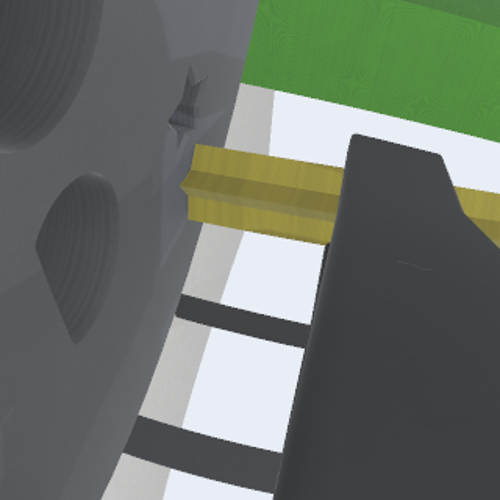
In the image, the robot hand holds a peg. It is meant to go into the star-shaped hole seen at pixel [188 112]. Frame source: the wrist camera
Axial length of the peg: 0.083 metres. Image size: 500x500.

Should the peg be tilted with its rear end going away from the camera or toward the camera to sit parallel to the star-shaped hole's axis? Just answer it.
Away

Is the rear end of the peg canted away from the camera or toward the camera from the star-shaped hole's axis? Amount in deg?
Toward, 6°

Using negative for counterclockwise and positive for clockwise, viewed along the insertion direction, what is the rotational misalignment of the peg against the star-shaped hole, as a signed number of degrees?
+11°

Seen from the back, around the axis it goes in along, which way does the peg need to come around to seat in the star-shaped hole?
Counterclockwise

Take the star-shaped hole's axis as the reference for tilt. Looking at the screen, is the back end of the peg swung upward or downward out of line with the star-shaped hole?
upward

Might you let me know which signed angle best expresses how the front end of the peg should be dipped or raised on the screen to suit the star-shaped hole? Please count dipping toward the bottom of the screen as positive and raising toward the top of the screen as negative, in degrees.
-3°

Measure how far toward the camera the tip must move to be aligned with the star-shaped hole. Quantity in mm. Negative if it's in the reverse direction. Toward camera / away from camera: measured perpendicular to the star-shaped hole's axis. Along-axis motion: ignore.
13

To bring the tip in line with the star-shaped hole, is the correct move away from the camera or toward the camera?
Toward
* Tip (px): x=196, y=180
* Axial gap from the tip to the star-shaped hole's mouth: 1 mm
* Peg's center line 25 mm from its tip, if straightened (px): x=301, y=205
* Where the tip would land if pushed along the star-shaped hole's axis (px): x=192, y=179
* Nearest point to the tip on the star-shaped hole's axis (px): x=193, y=113
